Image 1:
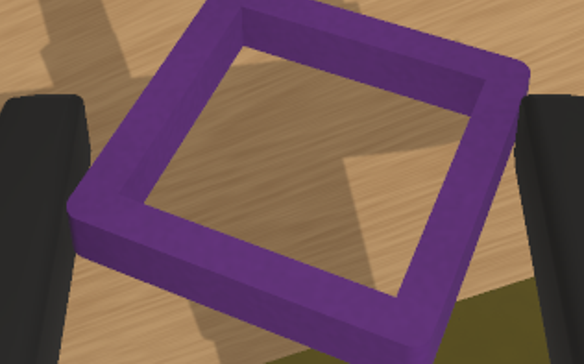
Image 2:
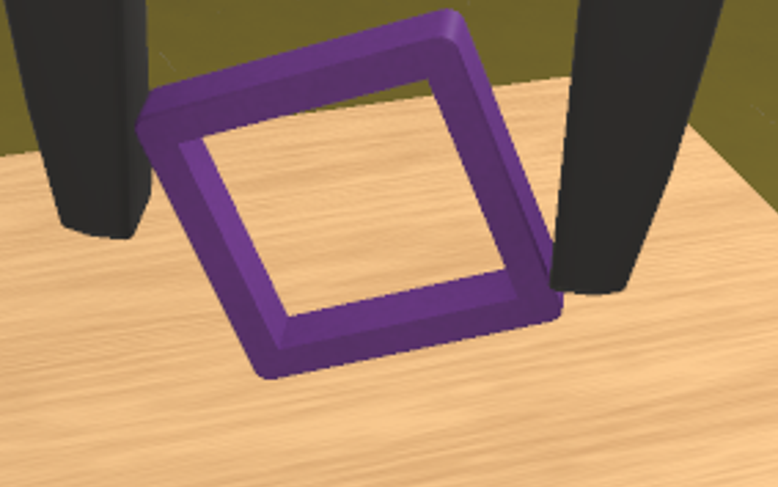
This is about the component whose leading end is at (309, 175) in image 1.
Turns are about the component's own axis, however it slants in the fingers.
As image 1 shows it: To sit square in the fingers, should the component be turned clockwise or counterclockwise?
counterclockwise
